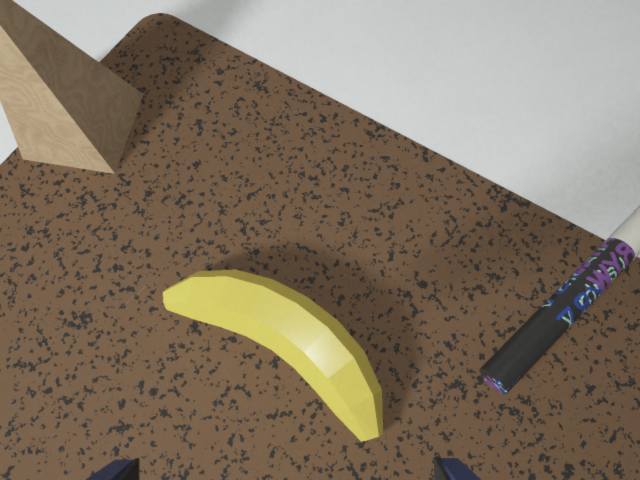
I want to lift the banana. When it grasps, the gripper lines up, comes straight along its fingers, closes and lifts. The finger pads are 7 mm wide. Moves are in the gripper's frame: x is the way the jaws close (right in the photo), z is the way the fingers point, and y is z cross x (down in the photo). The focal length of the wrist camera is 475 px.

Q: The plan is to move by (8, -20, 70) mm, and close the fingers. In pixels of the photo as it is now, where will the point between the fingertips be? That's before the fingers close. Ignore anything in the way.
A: (313, 351)

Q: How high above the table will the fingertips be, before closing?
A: 22 mm

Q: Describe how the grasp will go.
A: It slips out of the fingers as they lift.

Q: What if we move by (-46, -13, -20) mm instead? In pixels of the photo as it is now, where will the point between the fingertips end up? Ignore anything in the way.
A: (111, 454)

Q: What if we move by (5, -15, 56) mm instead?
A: (307, 370)
